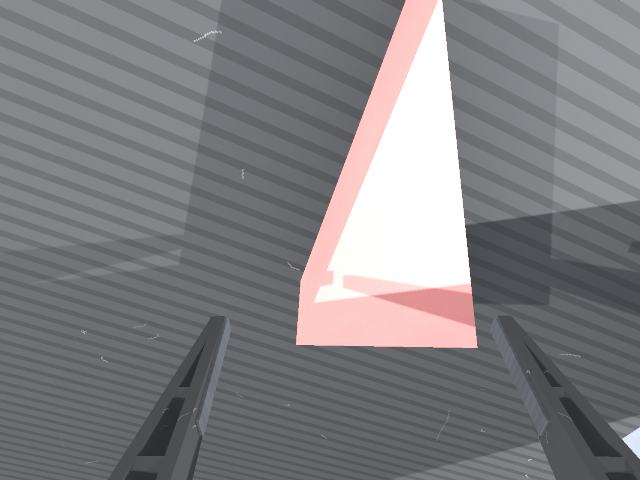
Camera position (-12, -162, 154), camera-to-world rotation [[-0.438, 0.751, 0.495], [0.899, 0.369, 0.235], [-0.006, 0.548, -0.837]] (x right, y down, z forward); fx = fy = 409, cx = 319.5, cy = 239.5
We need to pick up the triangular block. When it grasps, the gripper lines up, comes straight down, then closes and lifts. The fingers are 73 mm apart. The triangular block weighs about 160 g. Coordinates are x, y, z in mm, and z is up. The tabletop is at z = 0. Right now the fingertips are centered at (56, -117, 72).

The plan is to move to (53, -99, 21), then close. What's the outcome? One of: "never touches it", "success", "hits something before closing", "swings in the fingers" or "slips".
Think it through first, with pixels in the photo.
Open fingertips: (299, 238) and (488, 238)
Their height above the table: 21 mm
Way in: clear.
The fingers overlap it by 19 mm from their tips.
Width at the pads: 50 mm
Once gripped, the pads press on it about 15° from head-on.
Weight: about 160 g
Center of mass: (391, 233), 2 mm horizontally from the middle of where it's gripped
The pads can hold that.
Answer: success

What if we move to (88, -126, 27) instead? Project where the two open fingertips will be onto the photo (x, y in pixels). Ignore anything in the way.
(202, 286) and (383, 286)

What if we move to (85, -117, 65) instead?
(205, 365) and (428, 365)

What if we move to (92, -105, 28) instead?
(247, 311) and (422, 311)

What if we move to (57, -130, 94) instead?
(153, 376) and (476, 375)
